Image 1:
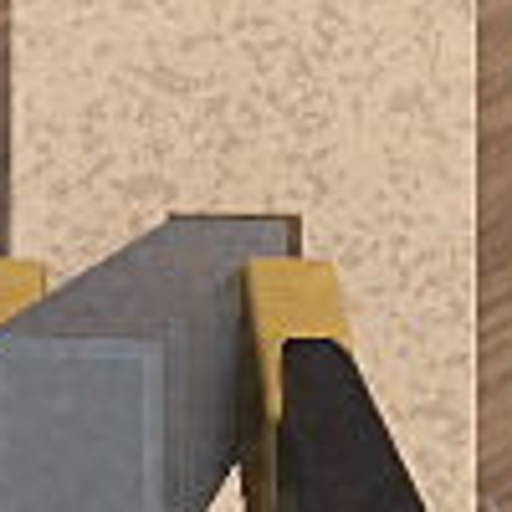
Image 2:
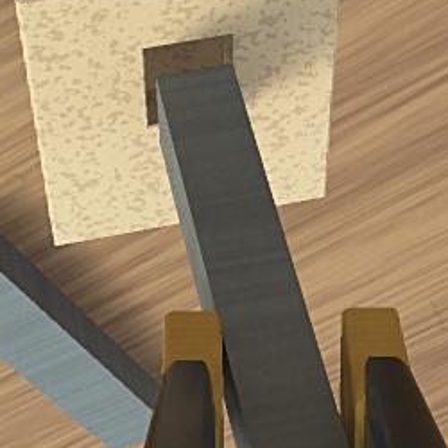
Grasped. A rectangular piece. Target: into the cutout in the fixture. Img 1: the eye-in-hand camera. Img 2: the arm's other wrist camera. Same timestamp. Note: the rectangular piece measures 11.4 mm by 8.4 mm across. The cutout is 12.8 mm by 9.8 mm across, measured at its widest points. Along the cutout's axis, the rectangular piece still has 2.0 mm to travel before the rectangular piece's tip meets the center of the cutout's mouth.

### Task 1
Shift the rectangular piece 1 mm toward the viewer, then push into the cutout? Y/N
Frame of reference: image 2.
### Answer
Yes. It's already straight, so go ahead.
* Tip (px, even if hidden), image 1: (229, 296)
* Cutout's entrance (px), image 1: (231, 303)
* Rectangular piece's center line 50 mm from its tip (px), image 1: (123, 407)
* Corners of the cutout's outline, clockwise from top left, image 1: (165, 214), (299, 216), (299, 393), (164, 389)
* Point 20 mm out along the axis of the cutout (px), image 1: (198, 339)
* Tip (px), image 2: (193, 99)
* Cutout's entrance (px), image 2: (190, 82)
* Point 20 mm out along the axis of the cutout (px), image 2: (230, 225)
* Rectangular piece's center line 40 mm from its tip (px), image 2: (281, 416)
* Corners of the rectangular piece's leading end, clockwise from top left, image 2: (161, 74), (224, 64), (224, 123), (165, 133)
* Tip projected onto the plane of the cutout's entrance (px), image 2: (190, 86)
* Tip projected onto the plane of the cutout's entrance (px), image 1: (232, 293)

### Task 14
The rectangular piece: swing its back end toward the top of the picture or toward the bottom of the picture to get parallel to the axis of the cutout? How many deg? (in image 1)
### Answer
0.0°
